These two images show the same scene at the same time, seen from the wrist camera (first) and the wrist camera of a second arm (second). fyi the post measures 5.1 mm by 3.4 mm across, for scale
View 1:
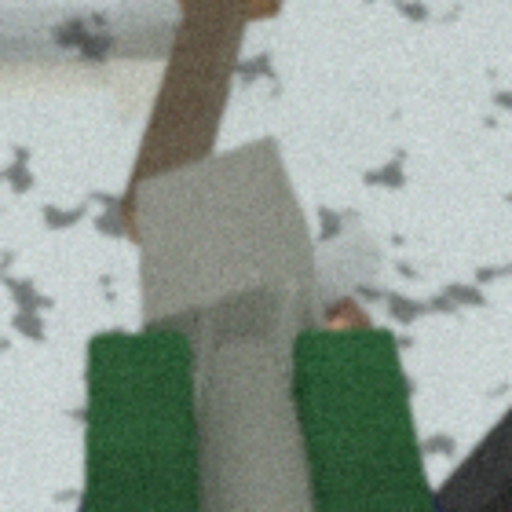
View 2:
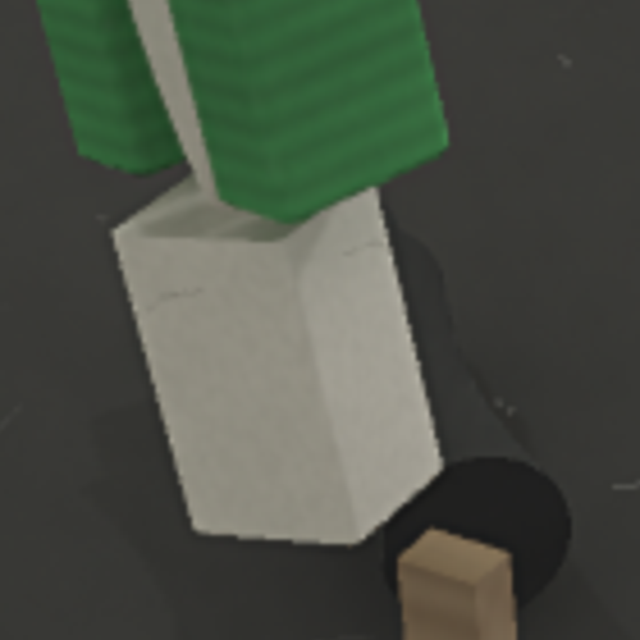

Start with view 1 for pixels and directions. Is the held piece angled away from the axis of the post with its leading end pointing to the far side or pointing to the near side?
Far side

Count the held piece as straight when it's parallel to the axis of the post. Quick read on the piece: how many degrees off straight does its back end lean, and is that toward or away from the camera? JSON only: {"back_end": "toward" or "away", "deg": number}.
{"back_end": "toward", "deg": 3}

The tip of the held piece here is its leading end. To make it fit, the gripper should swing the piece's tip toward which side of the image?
Right

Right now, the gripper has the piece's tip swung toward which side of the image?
Left

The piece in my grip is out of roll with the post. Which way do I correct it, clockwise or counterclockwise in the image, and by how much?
Clockwise, by 4°.

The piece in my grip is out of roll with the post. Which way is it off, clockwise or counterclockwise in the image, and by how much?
Counterclockwise, by 4°.

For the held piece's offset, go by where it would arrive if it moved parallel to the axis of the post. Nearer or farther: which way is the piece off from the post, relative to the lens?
Nearer

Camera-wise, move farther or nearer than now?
Farther

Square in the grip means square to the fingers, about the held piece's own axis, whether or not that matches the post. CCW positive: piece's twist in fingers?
+22°

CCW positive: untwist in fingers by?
-22°

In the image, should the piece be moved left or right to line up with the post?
Left

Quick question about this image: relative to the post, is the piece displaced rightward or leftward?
It's displaced rightward.

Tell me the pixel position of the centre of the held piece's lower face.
(223, 204)

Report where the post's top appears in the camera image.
(154, 223)

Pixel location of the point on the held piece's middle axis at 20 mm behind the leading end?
(241, 376)

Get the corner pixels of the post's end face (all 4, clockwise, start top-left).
(118, 211), (179, 200), (191, 235), (131, 246)

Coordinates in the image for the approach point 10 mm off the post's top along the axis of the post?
(131, 302)

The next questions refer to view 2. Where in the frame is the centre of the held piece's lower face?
(319, 502)

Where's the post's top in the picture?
(452, 556)

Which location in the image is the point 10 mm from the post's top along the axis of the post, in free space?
(437, 398)

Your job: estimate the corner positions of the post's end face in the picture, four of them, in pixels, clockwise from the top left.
(396, 559), (431, 528), (509, 553), (474, 584)

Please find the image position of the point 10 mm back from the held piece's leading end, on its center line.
(276, 333)

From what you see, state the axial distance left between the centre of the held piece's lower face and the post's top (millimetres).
2.8

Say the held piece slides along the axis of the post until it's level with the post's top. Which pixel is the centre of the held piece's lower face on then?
(324, 544)

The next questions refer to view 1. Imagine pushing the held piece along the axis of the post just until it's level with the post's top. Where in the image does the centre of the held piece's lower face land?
(228, 183)

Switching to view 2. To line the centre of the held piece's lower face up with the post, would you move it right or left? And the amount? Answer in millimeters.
6.8 mm right

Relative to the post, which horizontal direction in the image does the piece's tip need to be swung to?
Left

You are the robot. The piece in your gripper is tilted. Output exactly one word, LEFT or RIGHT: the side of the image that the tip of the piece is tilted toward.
RIGHT
